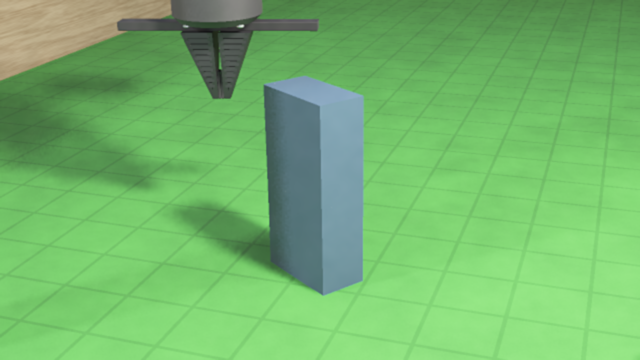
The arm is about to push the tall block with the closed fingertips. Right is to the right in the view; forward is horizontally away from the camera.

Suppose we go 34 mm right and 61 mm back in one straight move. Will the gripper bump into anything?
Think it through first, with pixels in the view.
Path of the gripper's tip: (222, 97) to (267, 125)
Height above the table: 97 mm to 97 mm
After 47 mm, a finger hits the tall block at (271, 83).
Answer: Yes.
